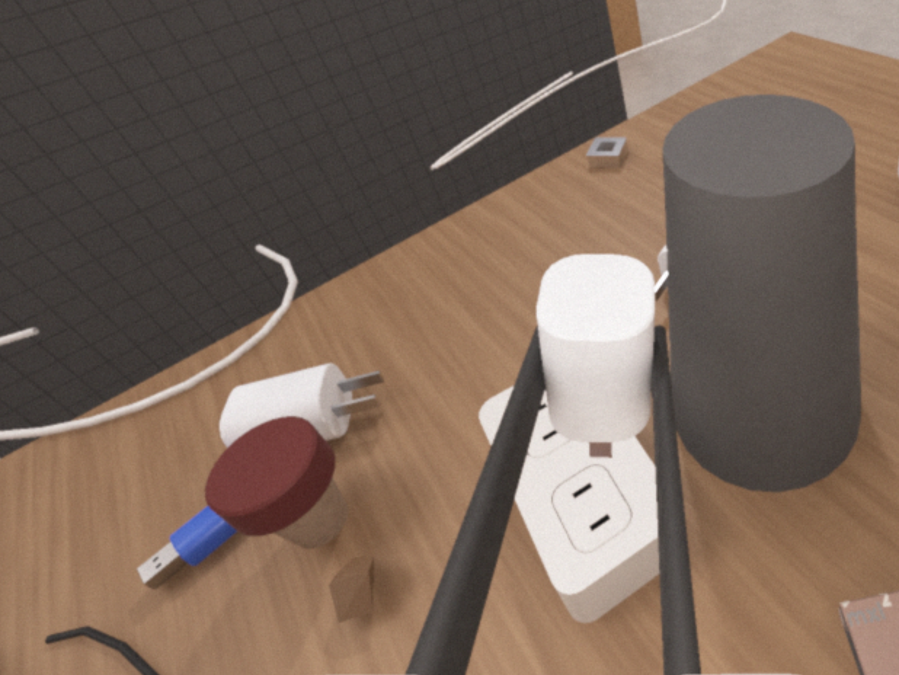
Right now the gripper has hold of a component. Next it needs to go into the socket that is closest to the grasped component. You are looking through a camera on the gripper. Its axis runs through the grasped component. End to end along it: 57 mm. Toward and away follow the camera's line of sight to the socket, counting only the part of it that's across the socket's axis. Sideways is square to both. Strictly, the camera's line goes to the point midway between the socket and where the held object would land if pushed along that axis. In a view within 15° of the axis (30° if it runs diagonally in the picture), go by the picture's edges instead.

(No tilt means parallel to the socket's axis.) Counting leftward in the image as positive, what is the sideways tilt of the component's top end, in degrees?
-9°
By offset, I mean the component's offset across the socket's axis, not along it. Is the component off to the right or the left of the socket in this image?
The right
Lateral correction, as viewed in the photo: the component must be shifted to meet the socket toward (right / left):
Left
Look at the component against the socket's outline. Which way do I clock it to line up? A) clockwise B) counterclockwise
B
